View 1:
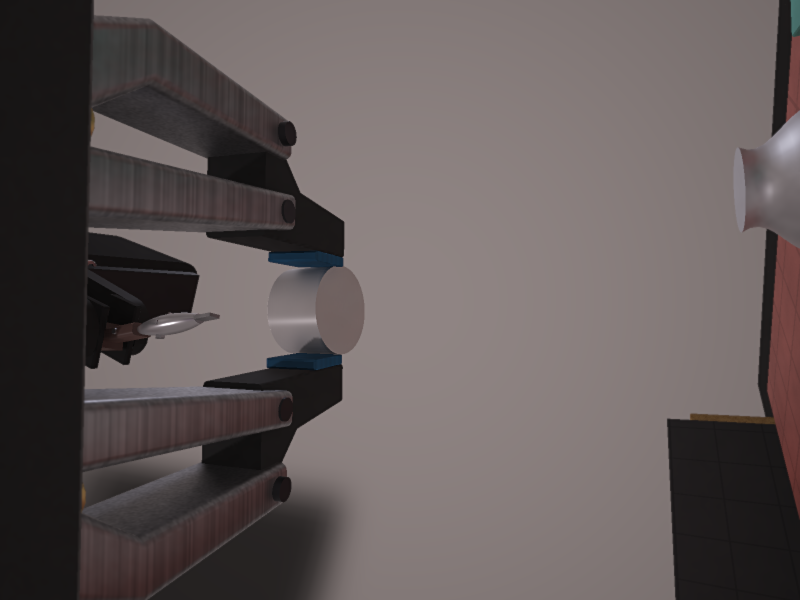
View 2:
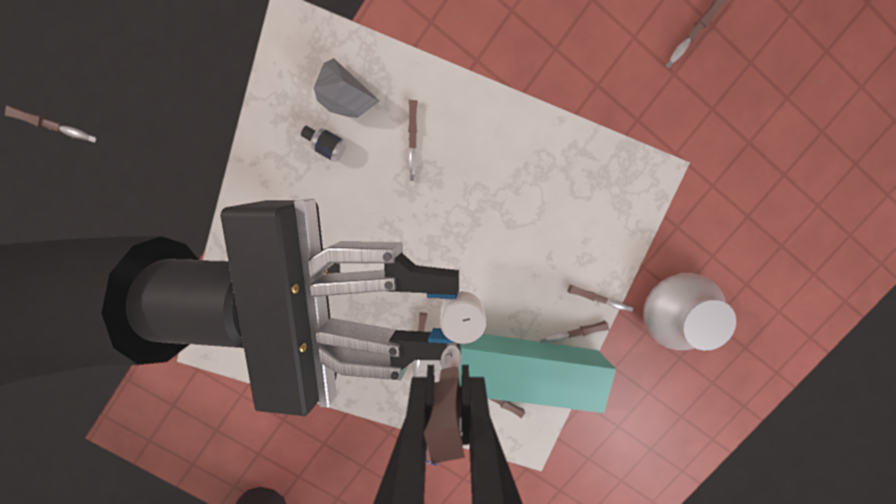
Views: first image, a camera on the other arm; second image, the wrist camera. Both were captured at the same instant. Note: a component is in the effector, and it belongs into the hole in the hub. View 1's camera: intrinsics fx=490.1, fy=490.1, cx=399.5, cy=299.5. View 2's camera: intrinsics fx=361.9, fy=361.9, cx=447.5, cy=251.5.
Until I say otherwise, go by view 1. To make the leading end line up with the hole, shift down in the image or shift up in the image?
down

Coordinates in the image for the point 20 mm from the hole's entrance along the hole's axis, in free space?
(243, 319)

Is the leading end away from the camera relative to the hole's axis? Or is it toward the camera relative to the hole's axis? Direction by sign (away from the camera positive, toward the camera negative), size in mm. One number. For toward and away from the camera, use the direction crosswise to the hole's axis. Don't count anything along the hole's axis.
-8

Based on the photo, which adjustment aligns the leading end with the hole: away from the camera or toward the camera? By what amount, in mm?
away, 8 mm

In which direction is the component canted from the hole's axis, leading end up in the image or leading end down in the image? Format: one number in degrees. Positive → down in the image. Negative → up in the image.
-7.2

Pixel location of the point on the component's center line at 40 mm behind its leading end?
(121, 334)

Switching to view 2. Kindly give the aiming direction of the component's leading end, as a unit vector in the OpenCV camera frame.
[0.04, -0.09, 1.00]

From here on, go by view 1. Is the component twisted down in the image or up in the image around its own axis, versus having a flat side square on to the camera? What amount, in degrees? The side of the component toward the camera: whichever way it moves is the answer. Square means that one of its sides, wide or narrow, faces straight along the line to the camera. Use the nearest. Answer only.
up, 20.0°

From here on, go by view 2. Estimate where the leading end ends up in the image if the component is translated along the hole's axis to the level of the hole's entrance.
(451, 322)

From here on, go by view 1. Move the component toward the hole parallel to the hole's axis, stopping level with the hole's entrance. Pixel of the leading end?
(279, 313)

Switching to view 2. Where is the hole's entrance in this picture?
(466, 319)

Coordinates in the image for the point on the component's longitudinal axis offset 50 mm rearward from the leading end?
(447, 400)

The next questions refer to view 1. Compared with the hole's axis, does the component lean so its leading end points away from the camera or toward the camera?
away

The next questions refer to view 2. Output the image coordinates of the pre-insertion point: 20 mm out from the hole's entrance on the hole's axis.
(468, 337)

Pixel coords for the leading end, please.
(452, 343)

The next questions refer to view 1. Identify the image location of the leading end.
(214, 315)

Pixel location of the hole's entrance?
(297, 317)
